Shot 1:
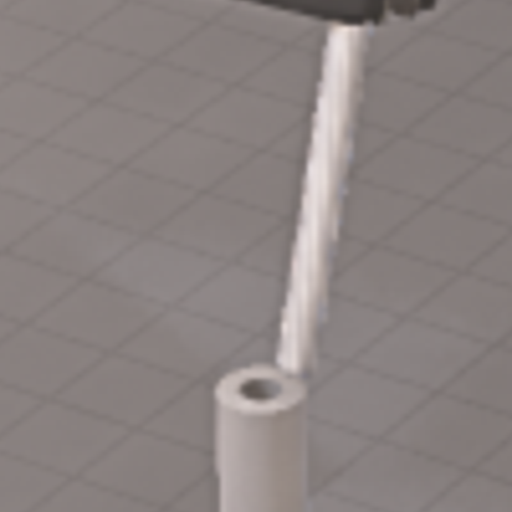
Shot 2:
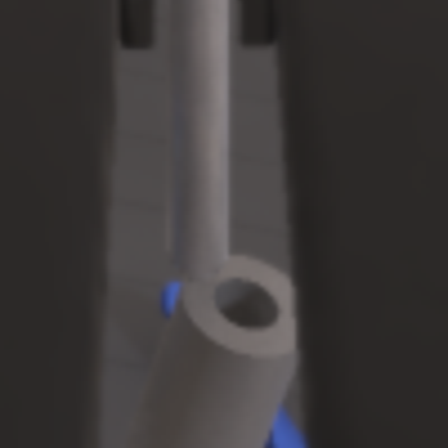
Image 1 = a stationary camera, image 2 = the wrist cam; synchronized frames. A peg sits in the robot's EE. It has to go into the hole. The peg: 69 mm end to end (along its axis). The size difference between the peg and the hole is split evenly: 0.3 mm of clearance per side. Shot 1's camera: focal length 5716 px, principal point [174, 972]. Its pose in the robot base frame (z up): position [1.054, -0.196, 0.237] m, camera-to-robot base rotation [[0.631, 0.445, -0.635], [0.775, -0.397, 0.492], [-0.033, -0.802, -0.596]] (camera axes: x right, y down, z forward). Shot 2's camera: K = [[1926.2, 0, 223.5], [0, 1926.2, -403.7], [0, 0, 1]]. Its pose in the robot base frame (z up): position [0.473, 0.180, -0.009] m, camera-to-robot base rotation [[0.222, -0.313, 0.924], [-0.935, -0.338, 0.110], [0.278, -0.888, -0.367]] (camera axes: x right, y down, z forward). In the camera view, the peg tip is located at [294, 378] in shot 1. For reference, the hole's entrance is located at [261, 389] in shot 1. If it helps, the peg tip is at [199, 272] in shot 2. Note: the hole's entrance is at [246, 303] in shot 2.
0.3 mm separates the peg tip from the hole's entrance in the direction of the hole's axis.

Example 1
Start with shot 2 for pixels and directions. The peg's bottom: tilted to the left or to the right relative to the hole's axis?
right
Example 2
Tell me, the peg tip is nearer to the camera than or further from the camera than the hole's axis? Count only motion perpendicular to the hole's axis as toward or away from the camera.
further
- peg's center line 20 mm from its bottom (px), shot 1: [319, 218]
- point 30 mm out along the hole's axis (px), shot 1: [254, 166]
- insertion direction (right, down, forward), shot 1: [0.03, 0.80, 0.60]
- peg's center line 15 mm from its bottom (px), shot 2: [197, 116]
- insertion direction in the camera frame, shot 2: [-0.28, 0.89, 0.37]
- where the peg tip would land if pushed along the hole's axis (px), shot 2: [198, 274]
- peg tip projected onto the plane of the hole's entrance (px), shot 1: [294, 380]
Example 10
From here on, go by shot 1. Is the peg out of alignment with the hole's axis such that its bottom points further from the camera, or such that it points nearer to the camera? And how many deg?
13° nearer
